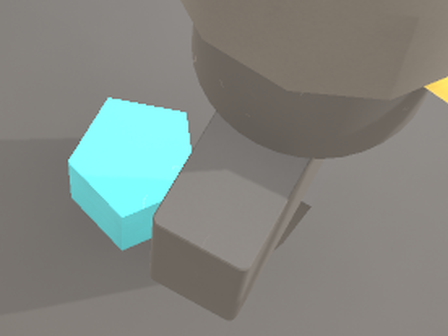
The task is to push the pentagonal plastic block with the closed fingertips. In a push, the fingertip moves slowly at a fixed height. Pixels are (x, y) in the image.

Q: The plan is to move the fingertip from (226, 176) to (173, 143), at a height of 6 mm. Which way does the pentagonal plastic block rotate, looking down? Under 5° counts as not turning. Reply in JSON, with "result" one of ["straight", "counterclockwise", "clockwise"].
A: {"result": "counterclockwise"}
